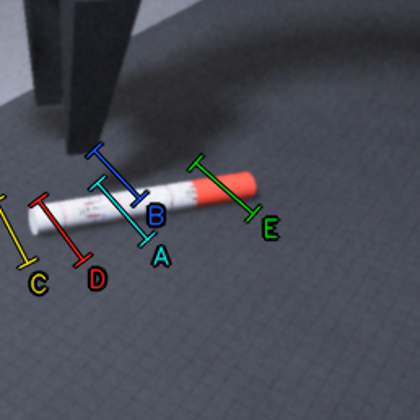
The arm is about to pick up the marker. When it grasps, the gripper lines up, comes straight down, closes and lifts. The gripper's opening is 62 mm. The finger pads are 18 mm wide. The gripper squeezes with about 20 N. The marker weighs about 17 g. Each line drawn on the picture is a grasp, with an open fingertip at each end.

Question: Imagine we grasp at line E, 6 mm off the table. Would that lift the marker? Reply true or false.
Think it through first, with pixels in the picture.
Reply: Open fingertips: (195, 163) and (253, 213)
Way in: clear.
The fingers overlap it by 11 mm from their tips.
Width at the pads: 16 mm
Once gripped, the pads press on it head-on.
Weight: about 17 g
Center of mass: (145, 202), 57 mm horizontally from the middle of where it's gripped
The pads can hold that.
Answer: true
